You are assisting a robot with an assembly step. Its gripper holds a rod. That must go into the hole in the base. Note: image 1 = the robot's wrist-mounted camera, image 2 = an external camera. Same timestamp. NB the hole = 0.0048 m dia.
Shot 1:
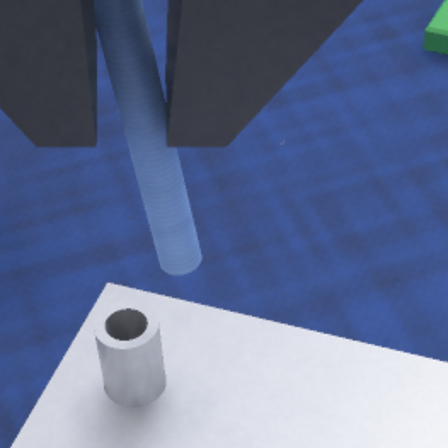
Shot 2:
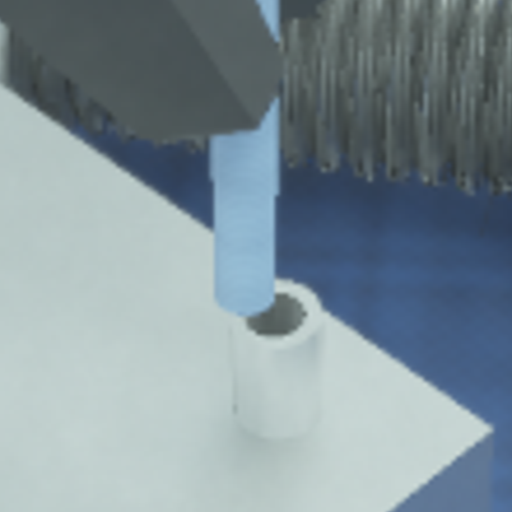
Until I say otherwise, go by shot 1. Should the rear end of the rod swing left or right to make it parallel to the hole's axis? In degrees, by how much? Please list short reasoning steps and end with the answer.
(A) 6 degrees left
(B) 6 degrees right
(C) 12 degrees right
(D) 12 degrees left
Bottom at (181, 263)
30 mm back along its center line: (122, 27)
If it were straight, that would be at (157, 23)
The difference has a component of 35.5 px left
At about 11.26 px/mm, that's 35.5 / 11.26 = 3.2 mm
Its rear end leans asin(3.2 / 30) = 6° that way, so its bottom points right
Final answer: B
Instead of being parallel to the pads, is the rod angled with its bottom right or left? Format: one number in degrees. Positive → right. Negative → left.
12
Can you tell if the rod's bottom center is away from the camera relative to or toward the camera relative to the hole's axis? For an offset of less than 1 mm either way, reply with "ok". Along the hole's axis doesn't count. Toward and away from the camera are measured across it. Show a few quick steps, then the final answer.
Shot 1: bottom at (181, 263), hole at (126, 324)
Shot 2: bottom at (244, 301), hole at (274, 314)
Let g be the gap along the axis, d the offset away from shot 1's camera, and s the offset to the right in shot 1
s ≈ 6.8 mm
In shot 1 it looks 5.5 mm out along the axis: 0.68 g + 0.73 d - 0.03 s = 5.5
In shot 2 it looks 1.1 mm out along the axis: 0.7 g - 0.24 d - 0.67 s = 1.1
Solving: g = 8.2 mm, d = 0.2 mm
Final answer: ok
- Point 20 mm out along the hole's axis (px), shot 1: (105, 188)
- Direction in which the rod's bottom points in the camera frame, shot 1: [0.20, 0.67, 0.71]
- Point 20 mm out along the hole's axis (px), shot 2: (264, 115)
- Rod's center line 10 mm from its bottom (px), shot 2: (244, 191)
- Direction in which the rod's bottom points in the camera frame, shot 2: [0.00, 0.63, 0.77]
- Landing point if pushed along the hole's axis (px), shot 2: (249, 377)
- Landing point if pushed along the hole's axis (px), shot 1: (186, 315)
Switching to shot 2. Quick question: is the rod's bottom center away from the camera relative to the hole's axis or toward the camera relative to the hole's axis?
Toward
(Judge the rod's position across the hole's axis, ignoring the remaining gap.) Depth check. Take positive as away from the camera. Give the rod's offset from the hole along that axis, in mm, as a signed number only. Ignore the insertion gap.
-6.4
